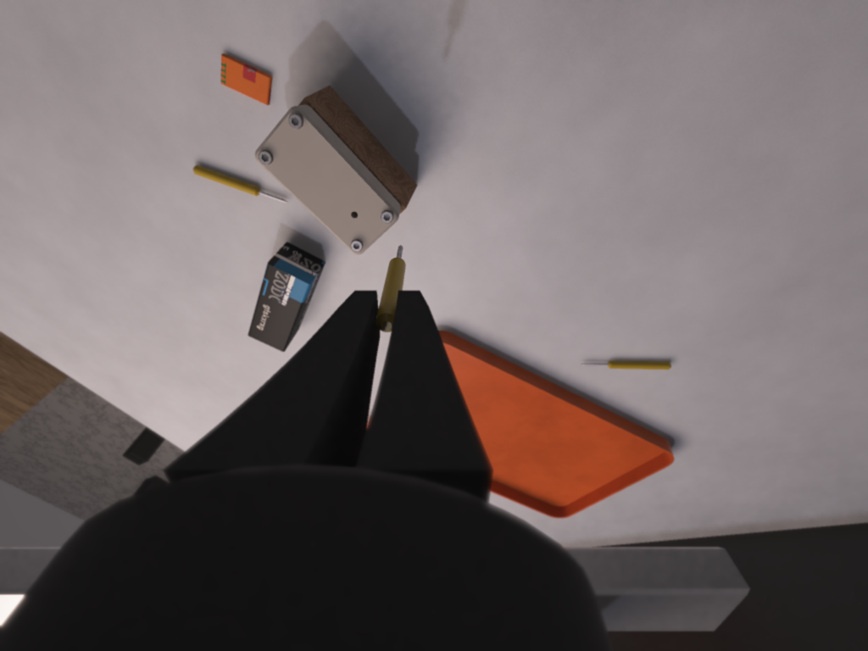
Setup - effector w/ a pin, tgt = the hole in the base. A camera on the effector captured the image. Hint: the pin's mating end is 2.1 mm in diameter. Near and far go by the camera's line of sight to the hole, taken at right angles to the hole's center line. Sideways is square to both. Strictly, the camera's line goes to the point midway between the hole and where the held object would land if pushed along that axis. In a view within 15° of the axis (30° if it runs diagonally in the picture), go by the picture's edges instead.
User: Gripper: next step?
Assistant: Move the pin 25 mm left and 11 mm farther from the camera. Then slide it straight in.
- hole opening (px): (354, 214)
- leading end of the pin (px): (401, 245)
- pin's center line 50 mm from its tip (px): (390, 301)
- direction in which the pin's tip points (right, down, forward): [0.01, -0.53, 0.85]
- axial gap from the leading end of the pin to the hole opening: 47 mm
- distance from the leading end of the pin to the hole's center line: 27 mm
